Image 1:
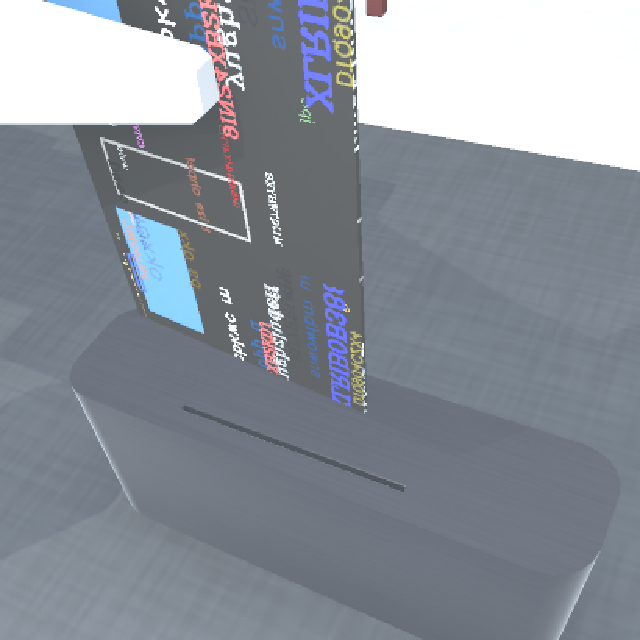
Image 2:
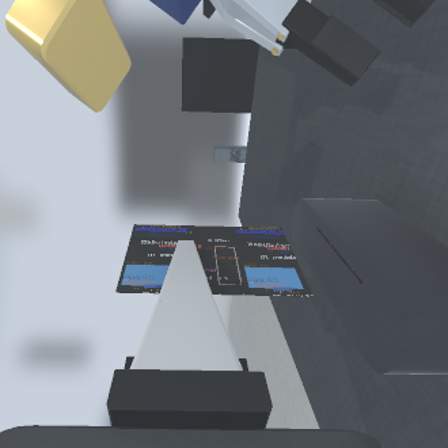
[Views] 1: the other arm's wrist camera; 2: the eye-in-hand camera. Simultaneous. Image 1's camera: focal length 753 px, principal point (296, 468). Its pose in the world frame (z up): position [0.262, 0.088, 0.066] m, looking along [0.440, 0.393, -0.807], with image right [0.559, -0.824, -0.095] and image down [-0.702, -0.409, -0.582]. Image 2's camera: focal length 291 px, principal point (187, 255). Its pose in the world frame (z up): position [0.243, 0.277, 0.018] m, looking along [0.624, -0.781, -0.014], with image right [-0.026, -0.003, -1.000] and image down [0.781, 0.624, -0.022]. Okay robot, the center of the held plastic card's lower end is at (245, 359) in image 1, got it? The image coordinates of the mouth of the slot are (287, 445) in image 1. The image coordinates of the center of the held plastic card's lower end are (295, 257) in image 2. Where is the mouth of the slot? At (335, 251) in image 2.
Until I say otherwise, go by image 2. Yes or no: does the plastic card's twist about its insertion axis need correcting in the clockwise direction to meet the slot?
No
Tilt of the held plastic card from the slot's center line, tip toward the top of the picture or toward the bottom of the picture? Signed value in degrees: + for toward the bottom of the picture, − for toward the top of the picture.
0
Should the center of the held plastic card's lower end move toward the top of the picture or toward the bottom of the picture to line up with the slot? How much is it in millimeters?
4 mm up
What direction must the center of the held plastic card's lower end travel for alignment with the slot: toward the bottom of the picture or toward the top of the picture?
up
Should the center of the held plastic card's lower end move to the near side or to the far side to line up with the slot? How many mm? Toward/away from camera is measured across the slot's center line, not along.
5 mm to the far side
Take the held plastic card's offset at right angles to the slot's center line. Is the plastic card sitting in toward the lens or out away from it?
in
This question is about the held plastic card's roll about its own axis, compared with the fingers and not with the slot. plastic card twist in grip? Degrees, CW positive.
+6°
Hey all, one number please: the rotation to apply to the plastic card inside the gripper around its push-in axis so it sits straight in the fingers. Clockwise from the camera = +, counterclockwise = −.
-6°
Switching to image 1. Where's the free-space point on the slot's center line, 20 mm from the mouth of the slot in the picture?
(276, 383)
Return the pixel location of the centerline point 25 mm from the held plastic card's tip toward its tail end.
(222, 254)
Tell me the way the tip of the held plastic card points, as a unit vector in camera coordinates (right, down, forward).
[0.10, 0.58, 0.81]
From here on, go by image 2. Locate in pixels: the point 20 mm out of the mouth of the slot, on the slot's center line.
(298, 250)
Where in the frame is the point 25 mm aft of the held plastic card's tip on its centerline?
(246, 256)
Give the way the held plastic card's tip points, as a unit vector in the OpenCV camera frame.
[1.00, 0.02, 0.01]
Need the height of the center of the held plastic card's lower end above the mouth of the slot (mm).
24
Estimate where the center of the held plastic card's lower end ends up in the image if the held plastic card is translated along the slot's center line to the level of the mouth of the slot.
(341, 258)
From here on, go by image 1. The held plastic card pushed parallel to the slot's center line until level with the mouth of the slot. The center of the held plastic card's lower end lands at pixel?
(261, 435)
